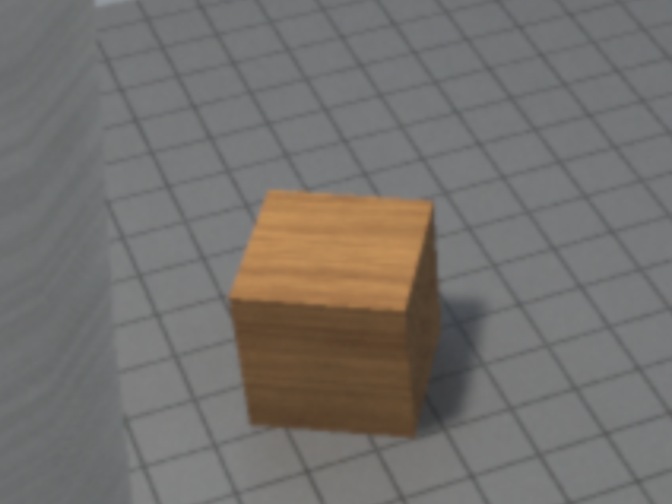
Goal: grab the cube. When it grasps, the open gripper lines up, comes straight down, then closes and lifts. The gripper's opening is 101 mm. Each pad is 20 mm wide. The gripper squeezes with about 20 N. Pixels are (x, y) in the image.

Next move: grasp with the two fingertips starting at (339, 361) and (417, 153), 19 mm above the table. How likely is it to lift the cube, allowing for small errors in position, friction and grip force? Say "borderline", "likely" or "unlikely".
unlikely
